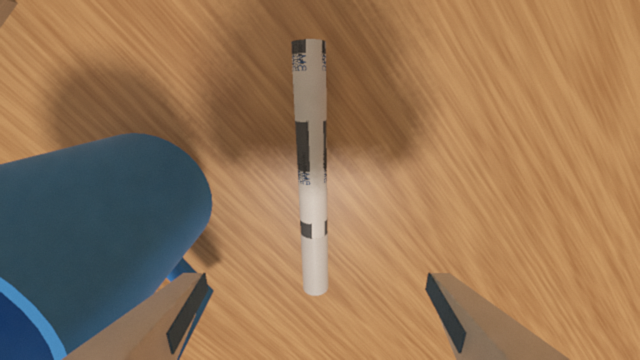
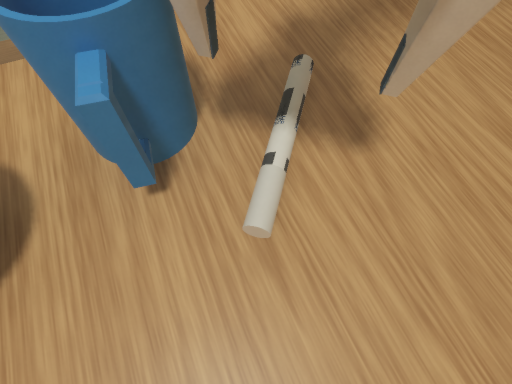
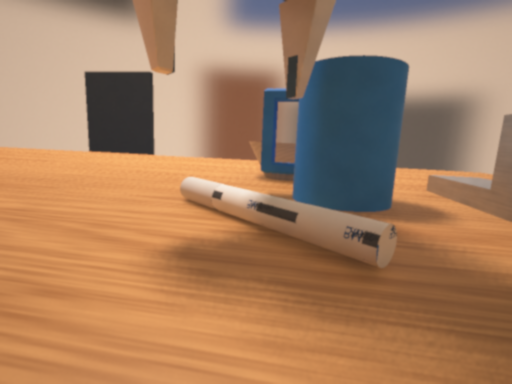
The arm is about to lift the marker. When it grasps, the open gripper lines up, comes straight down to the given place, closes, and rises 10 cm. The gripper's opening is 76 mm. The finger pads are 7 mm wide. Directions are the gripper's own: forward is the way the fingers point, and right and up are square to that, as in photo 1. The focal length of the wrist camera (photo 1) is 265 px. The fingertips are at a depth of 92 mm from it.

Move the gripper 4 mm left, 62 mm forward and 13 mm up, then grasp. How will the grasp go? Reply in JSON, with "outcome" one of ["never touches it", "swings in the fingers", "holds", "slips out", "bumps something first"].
{"outcome": "holds"}

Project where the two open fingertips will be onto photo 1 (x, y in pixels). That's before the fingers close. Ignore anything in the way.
(241, 182) and (379, 183)

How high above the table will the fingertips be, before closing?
8 mm

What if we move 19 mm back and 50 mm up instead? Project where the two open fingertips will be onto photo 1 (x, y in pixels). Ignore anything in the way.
(139, 153) and (493, 154)

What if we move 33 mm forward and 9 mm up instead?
(233, 213) and (400, 213)
